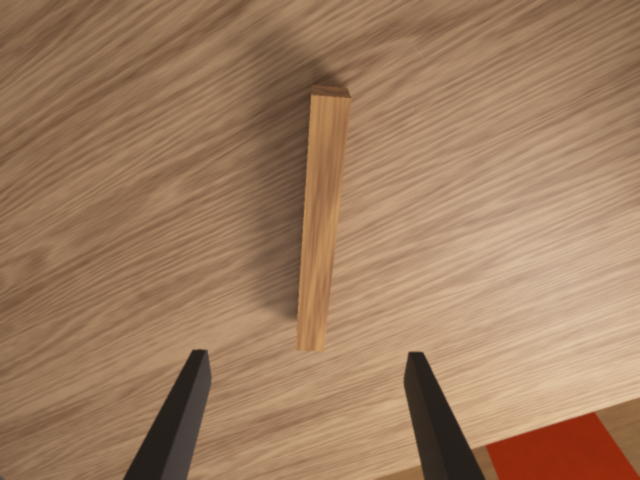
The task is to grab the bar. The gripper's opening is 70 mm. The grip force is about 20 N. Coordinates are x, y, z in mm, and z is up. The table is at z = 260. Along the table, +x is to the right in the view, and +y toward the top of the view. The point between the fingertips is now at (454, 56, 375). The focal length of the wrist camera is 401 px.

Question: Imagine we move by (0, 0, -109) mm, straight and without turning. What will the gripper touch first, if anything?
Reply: Nothing

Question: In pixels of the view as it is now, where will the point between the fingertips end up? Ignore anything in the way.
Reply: (310, 223)

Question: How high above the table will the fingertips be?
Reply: 6 mm

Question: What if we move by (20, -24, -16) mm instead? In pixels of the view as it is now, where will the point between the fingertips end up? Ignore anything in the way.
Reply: (356, 376)

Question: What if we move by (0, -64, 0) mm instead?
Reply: (310, 468)

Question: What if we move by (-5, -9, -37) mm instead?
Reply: (297, 315)

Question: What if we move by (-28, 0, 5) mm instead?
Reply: (228, 375)

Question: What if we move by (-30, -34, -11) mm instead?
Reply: (238, 401)

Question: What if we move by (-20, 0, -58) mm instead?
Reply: (269, 272)

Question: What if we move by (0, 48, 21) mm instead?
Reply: (304, 292)
